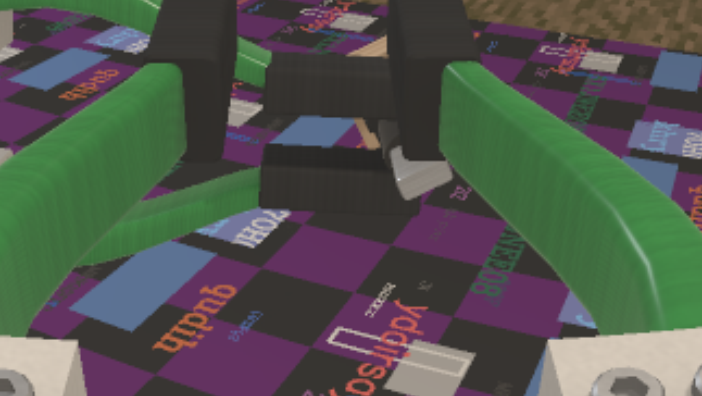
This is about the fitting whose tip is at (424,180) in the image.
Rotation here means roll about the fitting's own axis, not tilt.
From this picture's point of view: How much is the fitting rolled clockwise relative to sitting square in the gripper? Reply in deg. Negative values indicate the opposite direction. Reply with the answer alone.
-30

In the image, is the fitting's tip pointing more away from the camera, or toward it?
Toward
